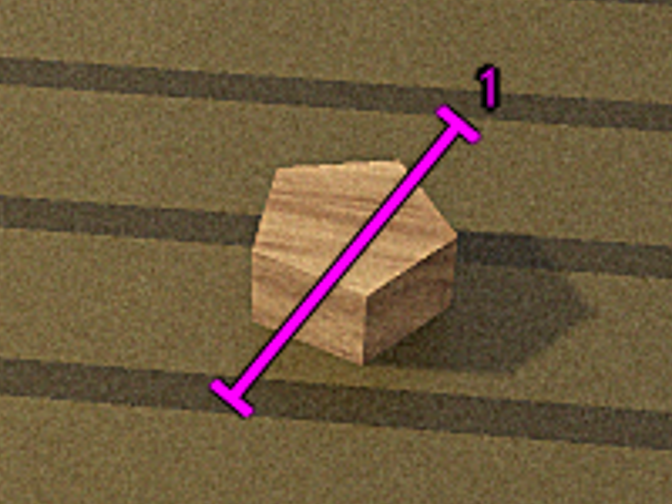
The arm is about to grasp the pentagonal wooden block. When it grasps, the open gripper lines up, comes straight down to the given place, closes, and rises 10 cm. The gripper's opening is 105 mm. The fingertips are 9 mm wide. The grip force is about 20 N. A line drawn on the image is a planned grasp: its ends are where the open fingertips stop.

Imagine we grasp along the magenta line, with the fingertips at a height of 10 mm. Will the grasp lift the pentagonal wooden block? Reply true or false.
true
